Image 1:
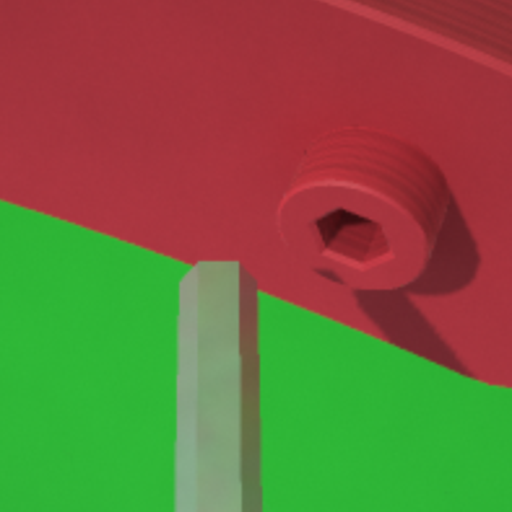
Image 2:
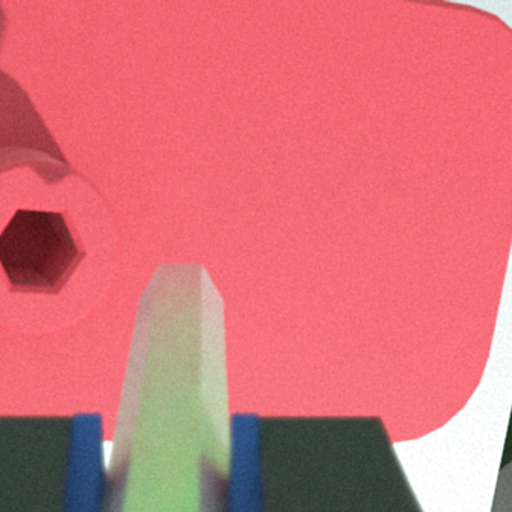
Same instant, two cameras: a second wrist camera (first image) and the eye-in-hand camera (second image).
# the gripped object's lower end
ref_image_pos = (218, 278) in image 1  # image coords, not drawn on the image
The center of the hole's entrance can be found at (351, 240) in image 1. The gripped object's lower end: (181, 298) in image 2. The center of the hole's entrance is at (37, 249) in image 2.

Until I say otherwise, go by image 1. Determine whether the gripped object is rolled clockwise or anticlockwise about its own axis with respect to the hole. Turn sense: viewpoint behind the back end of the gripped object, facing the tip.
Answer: Anticlockwise
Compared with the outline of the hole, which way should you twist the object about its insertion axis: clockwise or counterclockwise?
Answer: Twist it clockwise.
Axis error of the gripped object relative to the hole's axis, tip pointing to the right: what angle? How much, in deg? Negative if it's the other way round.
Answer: -20.3
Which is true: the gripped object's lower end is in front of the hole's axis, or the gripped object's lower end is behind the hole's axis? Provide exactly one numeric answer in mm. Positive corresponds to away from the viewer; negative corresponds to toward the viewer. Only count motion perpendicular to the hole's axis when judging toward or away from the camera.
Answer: -0.5
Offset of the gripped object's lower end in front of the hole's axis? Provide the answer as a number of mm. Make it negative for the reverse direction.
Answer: +0.5
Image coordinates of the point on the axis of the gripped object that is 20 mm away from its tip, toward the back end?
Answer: (218, 453)
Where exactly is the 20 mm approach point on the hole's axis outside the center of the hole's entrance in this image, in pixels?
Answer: (289, 385)
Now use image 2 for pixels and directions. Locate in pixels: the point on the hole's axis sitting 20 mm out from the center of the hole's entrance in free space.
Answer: (97, 298)
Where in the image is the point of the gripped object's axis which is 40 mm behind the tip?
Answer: (170, 449)
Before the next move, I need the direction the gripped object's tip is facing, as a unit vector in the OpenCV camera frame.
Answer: [-0.04, -0.35, 0.93]
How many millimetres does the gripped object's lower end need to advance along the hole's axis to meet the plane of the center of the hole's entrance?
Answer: 12.1 mm
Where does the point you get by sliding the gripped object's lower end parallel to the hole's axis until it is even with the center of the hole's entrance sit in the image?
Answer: (140, 269)
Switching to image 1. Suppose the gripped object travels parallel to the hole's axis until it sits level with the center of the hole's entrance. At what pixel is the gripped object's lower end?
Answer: (259, 196)
